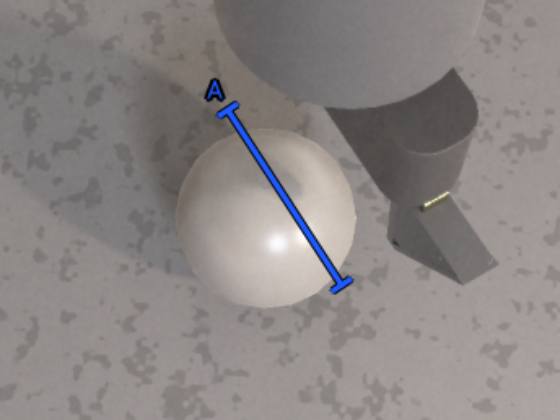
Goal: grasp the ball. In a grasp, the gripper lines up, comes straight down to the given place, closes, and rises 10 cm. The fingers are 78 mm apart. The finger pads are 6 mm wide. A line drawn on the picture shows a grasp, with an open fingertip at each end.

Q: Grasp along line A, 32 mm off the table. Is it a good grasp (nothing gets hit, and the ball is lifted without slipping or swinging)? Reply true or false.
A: true
